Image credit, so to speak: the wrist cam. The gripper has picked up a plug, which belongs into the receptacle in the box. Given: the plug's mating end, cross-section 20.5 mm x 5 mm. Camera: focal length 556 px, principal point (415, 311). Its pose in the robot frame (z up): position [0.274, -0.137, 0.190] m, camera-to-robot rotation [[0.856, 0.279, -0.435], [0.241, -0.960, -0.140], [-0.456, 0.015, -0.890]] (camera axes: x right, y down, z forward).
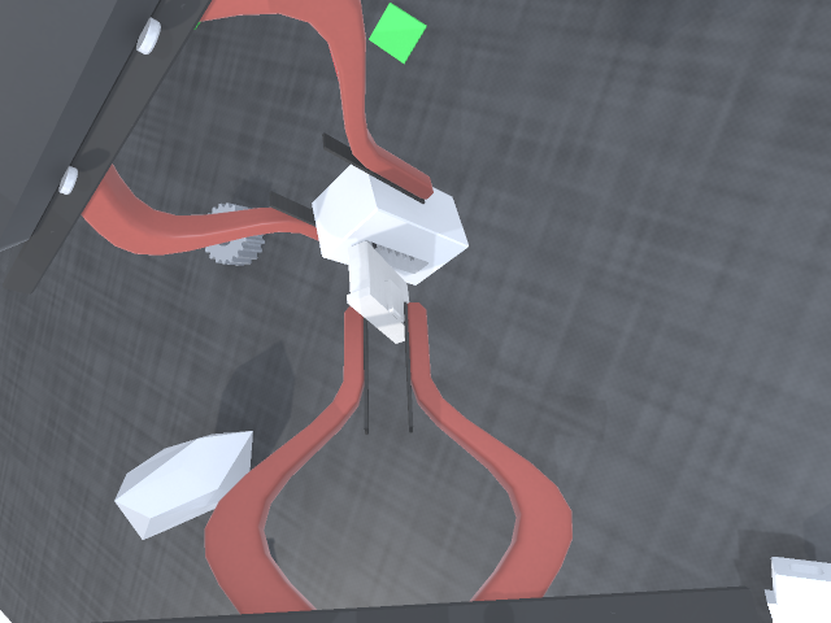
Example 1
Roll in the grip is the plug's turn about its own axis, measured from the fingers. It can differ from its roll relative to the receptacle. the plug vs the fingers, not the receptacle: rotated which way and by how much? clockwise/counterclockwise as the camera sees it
counterclockwise, 27.4°
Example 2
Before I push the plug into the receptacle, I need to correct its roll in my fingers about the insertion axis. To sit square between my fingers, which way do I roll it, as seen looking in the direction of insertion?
Clockwise
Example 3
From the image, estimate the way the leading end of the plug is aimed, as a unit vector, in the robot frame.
[-0.56, 0.72, -0.42]
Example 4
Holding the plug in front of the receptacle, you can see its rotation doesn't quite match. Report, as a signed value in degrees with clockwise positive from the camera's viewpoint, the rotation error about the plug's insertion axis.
+20.4 degrees
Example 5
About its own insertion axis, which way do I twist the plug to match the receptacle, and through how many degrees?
Counterclockwise, through 20.4 degrees.
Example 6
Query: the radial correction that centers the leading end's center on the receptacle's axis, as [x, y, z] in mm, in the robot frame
[2.5, 1.3, -2.2]
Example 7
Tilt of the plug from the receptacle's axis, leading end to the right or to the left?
right
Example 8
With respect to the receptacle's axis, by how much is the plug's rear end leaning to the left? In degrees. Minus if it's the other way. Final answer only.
+6.8
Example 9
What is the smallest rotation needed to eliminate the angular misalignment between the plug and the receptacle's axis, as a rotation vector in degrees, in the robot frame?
[5, 6, 3]
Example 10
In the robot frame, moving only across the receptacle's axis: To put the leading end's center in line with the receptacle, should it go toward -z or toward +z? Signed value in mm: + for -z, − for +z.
+2.2
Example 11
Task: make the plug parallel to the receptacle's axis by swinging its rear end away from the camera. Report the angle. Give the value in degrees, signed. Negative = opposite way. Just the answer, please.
+4.6
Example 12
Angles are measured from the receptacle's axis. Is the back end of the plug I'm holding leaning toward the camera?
Yes.
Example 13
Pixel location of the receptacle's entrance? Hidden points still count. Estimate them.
(391, 258)
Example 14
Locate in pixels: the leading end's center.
(378, 266)
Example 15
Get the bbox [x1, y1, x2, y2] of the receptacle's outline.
[350, 240, 430, 274]
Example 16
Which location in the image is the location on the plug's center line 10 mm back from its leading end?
(382, 302)
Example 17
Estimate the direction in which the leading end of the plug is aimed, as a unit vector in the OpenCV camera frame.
[-0.11, -0.85, 0.52]
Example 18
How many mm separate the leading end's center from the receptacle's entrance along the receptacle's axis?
1.7 mm
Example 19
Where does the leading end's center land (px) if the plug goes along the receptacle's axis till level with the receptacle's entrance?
(377, 260)
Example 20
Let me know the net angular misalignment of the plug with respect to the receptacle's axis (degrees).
8.1 deg
